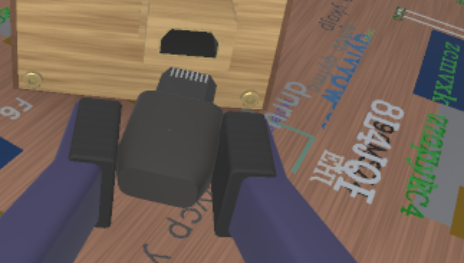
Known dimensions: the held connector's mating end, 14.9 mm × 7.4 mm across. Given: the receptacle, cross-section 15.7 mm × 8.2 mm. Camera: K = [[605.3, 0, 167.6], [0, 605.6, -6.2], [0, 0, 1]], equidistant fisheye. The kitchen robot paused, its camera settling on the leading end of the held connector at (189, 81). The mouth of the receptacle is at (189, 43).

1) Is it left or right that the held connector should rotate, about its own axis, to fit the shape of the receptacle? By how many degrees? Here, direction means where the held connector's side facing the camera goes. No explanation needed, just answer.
Left, 0.7 deg
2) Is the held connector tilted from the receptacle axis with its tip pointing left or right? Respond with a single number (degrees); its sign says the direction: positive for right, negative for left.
11.4
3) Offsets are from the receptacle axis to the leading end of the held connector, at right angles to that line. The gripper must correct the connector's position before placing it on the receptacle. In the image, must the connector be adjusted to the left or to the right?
To the right
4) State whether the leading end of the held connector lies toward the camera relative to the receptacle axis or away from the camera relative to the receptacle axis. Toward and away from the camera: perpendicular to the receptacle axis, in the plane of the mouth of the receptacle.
Away
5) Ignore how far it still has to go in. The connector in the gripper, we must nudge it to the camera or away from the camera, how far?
To the camera, 5.9 mm.
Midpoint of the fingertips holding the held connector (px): (168, 140)
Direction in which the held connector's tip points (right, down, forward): [0.20, -0.46, 0.86]
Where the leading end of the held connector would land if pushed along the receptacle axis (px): (188, 61)
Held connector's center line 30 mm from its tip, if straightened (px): (192, 159)
